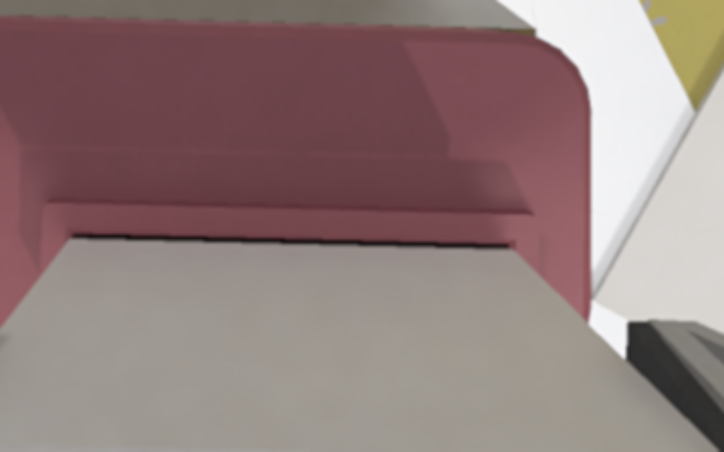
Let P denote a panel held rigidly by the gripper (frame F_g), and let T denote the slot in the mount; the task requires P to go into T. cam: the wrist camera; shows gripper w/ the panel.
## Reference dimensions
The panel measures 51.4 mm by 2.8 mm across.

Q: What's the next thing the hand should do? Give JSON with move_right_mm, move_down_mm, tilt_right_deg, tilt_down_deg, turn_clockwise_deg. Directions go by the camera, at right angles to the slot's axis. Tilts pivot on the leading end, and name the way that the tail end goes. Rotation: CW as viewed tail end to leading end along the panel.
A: {"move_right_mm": 0.0, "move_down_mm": 0.3, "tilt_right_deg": 0, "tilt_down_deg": 0, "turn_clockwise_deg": 0}
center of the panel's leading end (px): (291, 256)
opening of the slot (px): (290, 253)
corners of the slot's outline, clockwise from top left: (70, 233), (510, 244), (509, 274), (69, 263)
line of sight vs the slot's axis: 10°
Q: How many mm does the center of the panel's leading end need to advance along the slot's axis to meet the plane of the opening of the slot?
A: Can't tell exactly from nearly end-on: about 0 to 17 mm. A look from the side would help.
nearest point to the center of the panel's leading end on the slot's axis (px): (291, 259)
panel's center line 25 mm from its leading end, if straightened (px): (298, 305)
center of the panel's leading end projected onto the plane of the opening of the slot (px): (290, 250)
